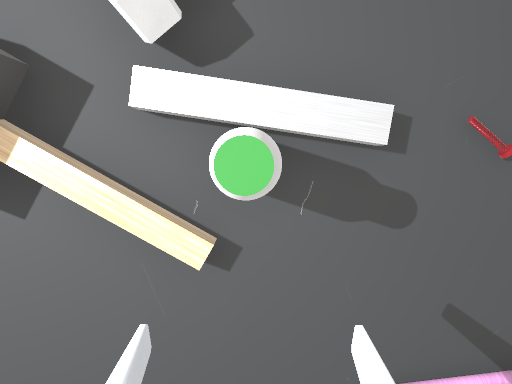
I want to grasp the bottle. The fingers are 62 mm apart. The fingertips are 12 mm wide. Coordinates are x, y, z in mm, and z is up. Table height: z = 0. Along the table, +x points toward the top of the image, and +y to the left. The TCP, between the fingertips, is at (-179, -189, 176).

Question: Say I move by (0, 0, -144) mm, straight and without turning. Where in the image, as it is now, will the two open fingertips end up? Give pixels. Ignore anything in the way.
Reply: (208, 234) and (296, 234)

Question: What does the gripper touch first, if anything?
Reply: Nothing
